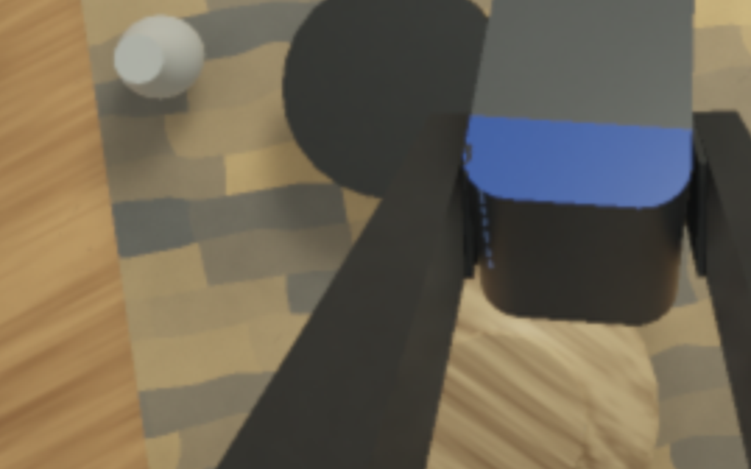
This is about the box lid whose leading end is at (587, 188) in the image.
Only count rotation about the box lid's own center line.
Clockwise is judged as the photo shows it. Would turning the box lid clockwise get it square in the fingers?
no
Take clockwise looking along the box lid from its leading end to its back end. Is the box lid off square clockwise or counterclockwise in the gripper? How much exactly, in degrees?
counterclockwise, 5°
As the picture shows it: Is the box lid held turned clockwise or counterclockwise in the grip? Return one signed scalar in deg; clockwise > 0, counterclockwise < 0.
5
